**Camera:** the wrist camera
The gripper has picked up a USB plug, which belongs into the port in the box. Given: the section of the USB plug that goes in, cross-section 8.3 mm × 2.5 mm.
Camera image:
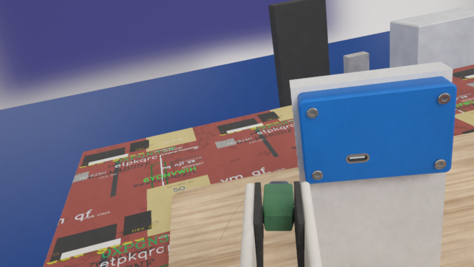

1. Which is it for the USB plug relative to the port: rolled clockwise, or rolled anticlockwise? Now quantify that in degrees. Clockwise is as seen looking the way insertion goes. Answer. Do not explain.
Clockwise, 4°
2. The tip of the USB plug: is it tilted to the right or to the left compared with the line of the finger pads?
Right
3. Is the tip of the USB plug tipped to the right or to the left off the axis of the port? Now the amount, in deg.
0°
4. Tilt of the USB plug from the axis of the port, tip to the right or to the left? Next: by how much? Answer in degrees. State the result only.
0°
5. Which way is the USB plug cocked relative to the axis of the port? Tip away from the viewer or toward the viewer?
Away
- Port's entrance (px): (357, 158)
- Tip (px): (278, 183)
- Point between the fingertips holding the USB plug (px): (278, 204)
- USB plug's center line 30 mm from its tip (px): (278, 220)
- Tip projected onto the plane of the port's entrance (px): (278, 170)
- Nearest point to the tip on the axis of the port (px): (363, 170)
